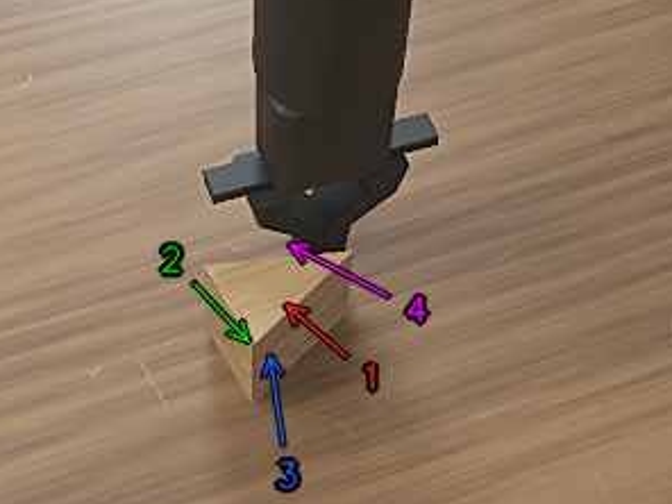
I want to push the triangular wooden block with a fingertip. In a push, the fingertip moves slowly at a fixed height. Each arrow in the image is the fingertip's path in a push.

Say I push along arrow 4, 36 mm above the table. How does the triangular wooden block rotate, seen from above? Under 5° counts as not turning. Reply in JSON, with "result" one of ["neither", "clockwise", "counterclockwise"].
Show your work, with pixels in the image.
The push goes from (388, 296) to (290, 245).
In the image, it goes mostly left.
The center of mass is at (269, 317). Projected to the push's height, it's at (269, 297).
The push's line passes above the center of mass.
Pushing left, above the center of mass, turns it counterclockwise.
Answer: {"result": "counterclockwise"}
